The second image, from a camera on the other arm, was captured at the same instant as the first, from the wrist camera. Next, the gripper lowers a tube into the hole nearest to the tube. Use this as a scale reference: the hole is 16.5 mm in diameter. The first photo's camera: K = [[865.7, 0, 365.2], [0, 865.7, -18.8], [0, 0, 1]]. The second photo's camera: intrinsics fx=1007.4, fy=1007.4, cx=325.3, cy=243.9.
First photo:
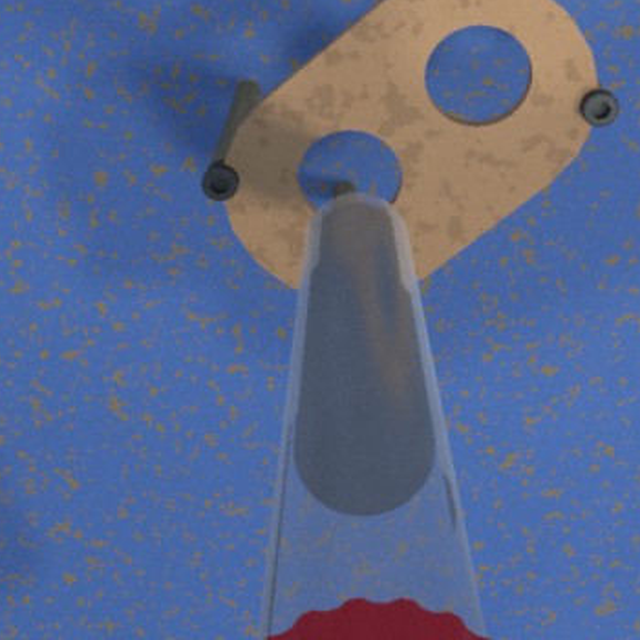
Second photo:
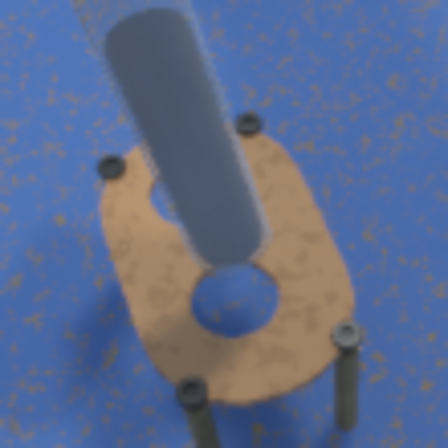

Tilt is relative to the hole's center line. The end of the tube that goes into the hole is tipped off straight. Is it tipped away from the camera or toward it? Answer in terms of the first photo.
away

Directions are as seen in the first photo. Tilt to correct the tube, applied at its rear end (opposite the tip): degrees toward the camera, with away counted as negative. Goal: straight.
-9.6°

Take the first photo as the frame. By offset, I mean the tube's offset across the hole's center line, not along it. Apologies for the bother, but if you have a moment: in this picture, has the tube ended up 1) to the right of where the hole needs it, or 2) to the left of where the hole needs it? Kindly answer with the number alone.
1

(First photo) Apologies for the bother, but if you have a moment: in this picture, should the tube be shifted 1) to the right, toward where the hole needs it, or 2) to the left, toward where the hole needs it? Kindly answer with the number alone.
2
